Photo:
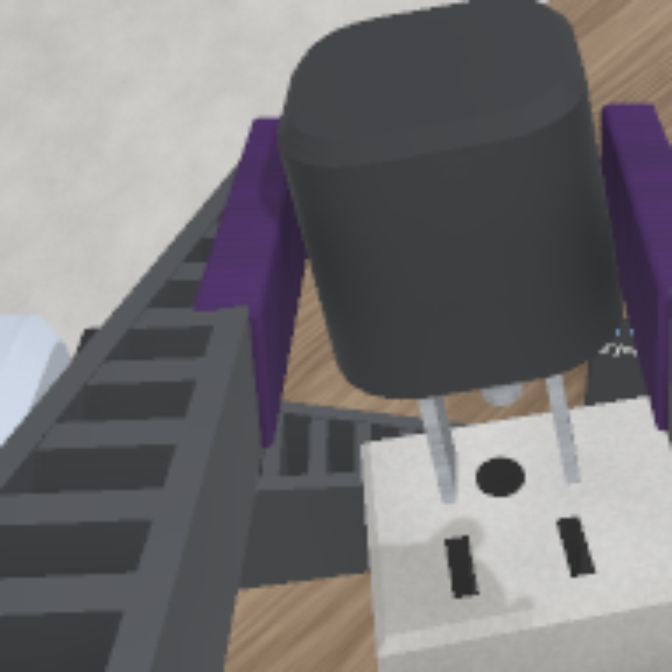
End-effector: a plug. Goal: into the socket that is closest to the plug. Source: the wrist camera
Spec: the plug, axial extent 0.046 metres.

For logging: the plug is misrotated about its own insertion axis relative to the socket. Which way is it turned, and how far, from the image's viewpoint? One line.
clockwise 7 degrees

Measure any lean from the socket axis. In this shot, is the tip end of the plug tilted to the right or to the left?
It's tilted to the right.

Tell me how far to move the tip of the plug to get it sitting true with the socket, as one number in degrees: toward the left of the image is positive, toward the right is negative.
7°

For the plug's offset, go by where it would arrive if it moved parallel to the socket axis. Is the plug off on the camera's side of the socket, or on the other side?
the camera's side
